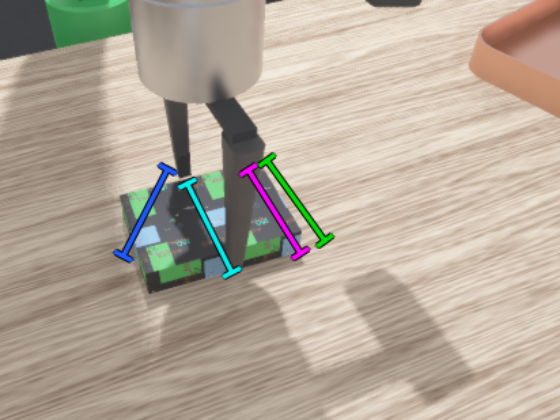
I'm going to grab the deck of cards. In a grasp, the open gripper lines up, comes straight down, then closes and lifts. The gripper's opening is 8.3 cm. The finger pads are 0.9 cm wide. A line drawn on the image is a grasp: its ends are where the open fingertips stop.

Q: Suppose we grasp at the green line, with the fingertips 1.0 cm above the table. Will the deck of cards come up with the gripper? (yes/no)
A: no
